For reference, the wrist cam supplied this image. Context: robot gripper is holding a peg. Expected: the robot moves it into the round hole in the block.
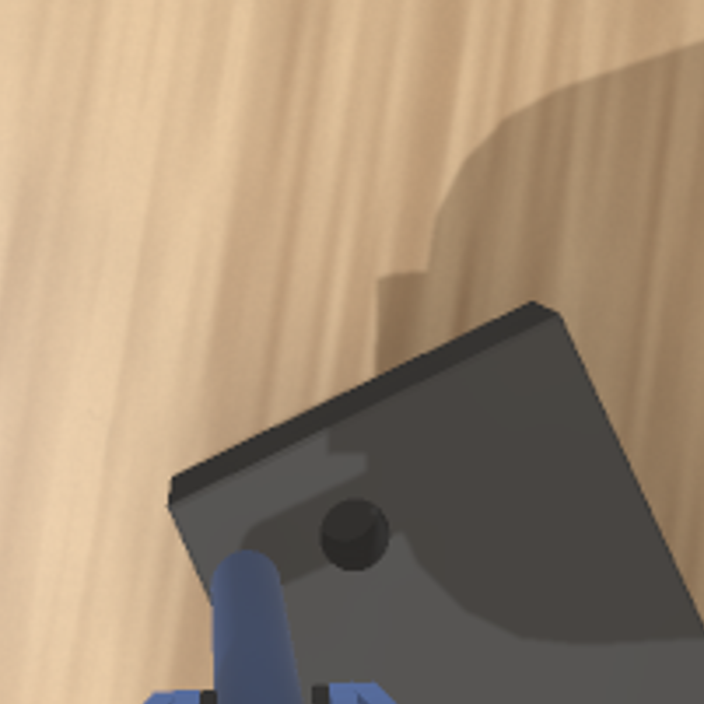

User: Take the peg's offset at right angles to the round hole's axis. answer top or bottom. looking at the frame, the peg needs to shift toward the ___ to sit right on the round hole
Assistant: top

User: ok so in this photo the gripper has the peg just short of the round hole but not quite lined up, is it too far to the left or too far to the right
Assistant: too far to the left

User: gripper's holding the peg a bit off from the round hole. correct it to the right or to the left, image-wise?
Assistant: to the right
